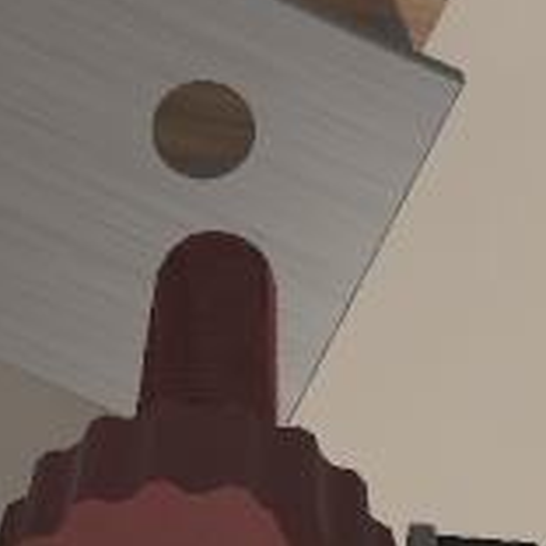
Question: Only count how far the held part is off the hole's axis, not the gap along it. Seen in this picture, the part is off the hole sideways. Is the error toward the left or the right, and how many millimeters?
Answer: Toward the right, 1.6 mm

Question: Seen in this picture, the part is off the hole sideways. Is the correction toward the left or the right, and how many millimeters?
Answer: Toward the left, 1.6 mm
